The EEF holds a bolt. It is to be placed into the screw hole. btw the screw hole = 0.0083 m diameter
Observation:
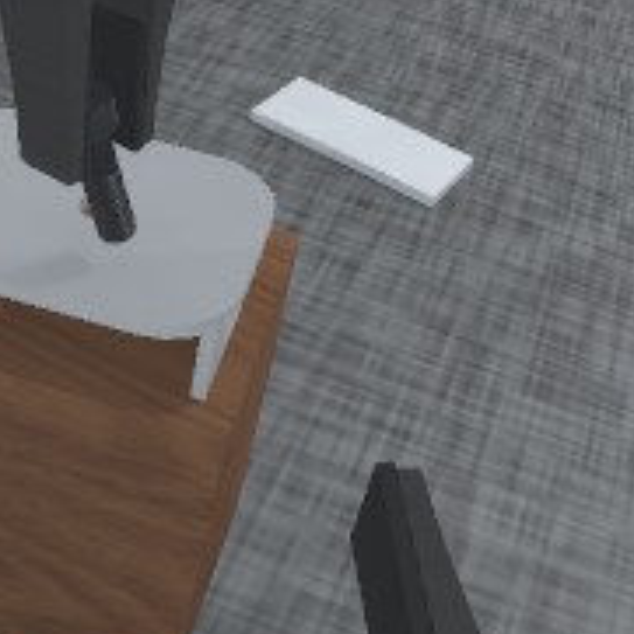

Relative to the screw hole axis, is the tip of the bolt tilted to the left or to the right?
Right
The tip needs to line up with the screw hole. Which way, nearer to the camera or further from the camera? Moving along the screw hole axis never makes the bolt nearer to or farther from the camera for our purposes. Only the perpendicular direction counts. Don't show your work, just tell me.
Further
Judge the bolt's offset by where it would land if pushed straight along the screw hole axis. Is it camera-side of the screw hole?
Yes.
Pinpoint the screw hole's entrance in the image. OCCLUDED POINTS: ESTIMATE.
(97, 206)
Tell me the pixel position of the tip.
(117, 231)
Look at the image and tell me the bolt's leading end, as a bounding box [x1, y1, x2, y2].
[99, 217, 136, 245]
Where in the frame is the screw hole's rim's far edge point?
(98, 195)
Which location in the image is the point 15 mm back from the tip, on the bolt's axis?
(101, 176)
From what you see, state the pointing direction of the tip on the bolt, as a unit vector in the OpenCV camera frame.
[0.23, 0.65, 0.73]
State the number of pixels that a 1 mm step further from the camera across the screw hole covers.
2.8
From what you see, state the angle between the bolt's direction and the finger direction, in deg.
16.5
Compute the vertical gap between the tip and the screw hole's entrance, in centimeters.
0.6
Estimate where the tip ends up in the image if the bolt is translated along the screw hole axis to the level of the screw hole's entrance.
(115, 254)
